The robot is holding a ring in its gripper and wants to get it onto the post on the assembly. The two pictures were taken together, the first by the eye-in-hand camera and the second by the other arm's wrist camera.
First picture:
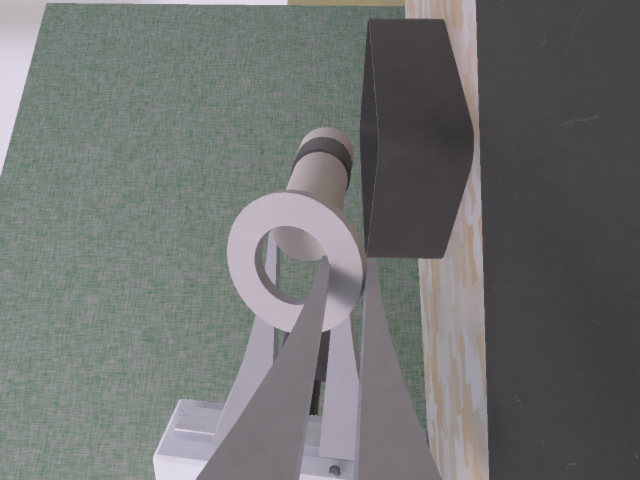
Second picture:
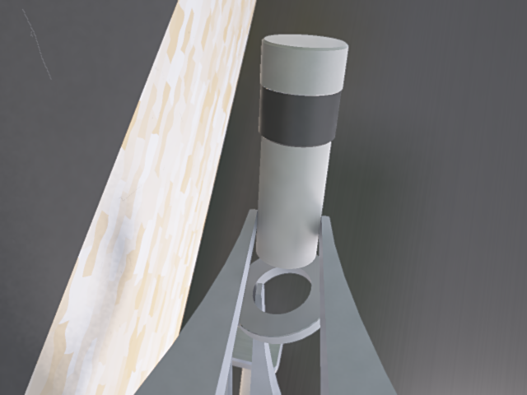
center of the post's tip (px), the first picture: (305,232)
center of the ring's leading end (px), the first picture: (297,261)
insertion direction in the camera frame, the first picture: [0.11, -0.50, 0.86]
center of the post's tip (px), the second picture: (285,250)
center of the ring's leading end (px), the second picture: (281,288)
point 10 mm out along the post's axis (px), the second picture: (283,273)
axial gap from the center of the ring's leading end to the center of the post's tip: 18.3 mm
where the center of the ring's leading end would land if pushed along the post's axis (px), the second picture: (285,247)
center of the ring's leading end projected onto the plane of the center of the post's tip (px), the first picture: (306,228)
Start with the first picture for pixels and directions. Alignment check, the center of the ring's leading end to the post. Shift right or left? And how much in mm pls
0.0 mm
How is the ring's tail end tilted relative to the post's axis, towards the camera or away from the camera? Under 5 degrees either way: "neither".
towards
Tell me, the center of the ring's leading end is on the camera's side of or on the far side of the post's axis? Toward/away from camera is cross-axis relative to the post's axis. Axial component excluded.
camera's side
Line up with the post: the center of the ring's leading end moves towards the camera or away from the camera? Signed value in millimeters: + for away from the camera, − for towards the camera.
+1.5
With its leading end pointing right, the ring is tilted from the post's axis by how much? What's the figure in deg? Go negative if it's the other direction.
+19
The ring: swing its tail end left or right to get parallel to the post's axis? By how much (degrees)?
right, 19 degrees
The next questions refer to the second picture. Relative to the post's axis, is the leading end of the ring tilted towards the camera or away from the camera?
towards
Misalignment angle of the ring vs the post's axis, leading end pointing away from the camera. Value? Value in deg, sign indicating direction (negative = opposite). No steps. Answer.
-11
